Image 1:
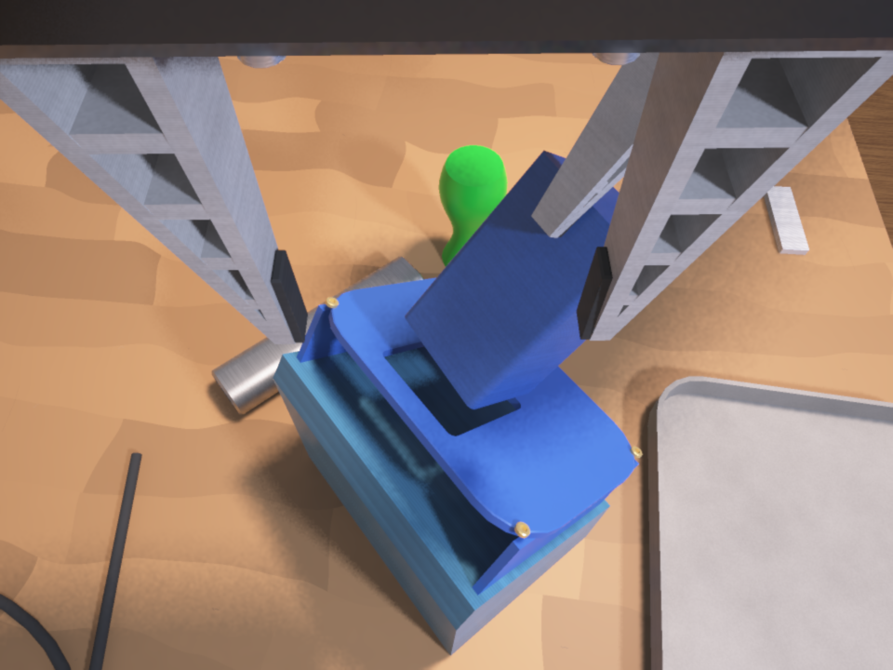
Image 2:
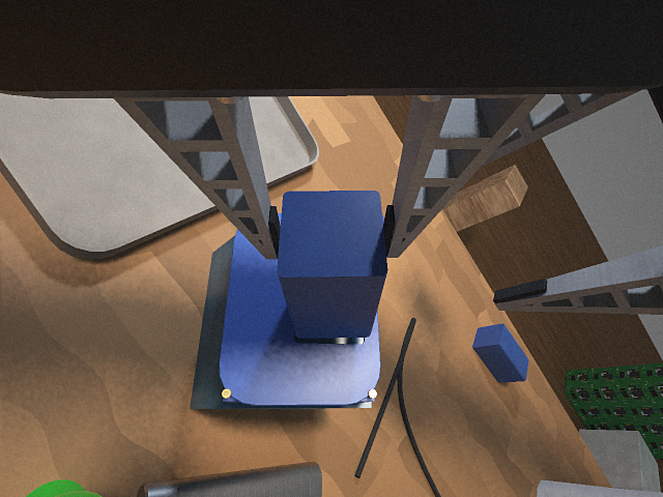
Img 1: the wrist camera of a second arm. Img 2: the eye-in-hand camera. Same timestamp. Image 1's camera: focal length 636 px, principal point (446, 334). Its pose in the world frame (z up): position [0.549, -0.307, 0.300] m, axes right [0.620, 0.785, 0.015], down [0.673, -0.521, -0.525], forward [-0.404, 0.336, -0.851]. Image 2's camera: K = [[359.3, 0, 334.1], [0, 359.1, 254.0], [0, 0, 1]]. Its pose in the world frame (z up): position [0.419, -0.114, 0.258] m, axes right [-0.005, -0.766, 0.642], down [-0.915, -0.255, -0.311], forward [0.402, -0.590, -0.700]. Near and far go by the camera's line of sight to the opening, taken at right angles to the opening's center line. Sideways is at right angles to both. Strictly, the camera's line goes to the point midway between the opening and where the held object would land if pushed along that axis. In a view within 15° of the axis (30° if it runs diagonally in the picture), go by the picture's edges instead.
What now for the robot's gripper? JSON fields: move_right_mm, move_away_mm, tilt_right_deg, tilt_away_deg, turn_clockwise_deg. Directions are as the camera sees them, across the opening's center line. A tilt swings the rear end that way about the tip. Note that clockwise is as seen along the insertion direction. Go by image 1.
{"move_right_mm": 0.1, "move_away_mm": 0.1, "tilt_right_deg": -10, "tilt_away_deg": -4, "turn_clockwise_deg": 0}
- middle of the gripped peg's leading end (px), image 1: (469, 355)
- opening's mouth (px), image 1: (453, 380)
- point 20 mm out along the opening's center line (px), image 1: (480, 339)
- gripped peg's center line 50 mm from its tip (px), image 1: (571, 248)
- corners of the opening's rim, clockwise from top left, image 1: (379, 352), (455, 333), (524, 407), (452, 438)
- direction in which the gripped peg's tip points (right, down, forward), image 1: [-0.59, 0.65, 0.48]
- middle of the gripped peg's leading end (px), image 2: (332, 302)
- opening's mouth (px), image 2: (329, 308)
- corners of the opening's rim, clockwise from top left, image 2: (296, 274), (362, 277), (364, 344), (293, 342)
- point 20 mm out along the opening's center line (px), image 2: (334, 298)
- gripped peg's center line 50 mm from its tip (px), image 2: (332, 254)
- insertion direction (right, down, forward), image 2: [-0.14, 0.40, 0.91]
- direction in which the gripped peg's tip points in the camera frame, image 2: [0.00, 0.51, 0.86]
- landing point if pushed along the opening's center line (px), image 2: (329, 308)
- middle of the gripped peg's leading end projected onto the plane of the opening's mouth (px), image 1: (453, 380)
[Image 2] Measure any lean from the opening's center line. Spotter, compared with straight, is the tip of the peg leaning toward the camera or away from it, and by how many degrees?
Toward the camera, 3°
